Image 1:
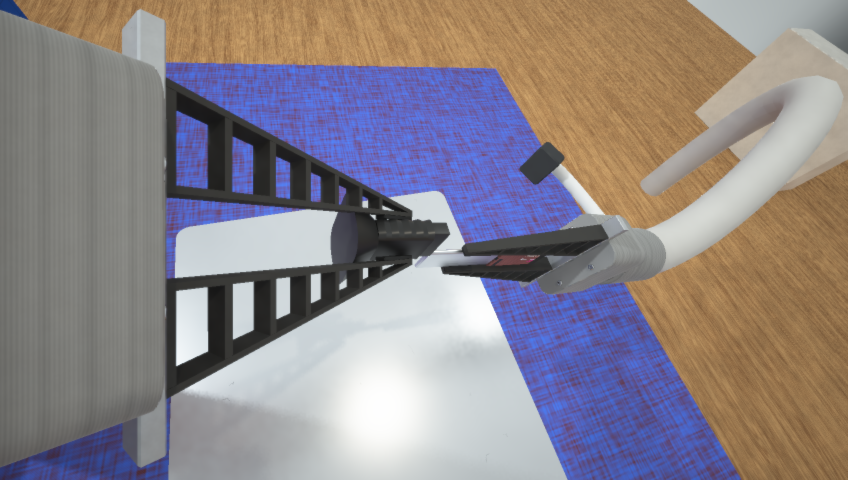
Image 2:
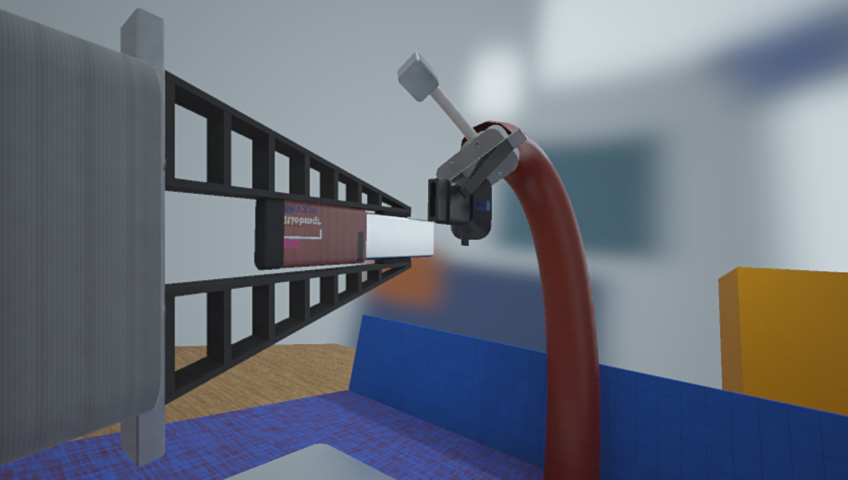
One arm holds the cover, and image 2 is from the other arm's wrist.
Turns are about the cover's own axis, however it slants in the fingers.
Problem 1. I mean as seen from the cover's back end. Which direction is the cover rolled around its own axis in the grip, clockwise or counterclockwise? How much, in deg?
counterclockwise, 30°
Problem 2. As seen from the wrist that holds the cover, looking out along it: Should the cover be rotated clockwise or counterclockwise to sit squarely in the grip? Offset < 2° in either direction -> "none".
clockwise
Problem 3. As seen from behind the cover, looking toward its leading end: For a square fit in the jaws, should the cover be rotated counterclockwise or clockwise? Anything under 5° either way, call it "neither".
clockwise
